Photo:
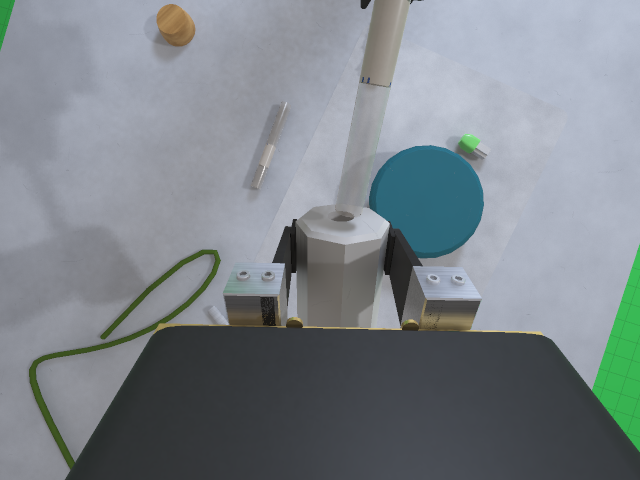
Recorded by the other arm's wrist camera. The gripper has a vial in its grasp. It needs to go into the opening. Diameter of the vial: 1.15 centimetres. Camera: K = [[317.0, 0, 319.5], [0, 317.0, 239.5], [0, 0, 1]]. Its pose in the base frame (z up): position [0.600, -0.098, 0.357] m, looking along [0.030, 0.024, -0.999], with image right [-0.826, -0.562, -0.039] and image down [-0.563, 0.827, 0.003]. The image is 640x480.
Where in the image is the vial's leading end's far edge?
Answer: (348, 208)
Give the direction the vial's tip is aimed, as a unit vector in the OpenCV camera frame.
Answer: [-0.16, 0.89, 0.42]
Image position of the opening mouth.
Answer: (340, 216)
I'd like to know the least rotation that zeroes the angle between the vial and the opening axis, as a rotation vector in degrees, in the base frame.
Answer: [-4, 2, 7]
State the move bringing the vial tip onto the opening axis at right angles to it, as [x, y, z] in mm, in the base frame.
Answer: [5.0, -2.8, -9.9]
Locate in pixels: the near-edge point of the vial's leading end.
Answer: (348, 217)
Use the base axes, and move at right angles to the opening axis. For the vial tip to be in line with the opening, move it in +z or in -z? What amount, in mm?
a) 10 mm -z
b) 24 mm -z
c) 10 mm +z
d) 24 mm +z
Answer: a
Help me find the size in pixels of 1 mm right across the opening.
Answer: 2.2
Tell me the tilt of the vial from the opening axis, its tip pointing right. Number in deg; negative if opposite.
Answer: -8
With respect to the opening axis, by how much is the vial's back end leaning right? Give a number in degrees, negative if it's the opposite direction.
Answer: 8
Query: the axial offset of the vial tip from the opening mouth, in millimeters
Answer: 6 mm
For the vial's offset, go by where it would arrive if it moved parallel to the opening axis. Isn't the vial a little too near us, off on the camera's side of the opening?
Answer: Yes
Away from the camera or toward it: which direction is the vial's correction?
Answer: Away from the camera.
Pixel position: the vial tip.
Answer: (348, 212)
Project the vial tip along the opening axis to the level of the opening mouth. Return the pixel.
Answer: (347, 226)
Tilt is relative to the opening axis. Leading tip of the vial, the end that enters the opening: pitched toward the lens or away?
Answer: Toward the lens
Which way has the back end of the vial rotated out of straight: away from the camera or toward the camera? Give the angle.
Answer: Away from the camera, 3°
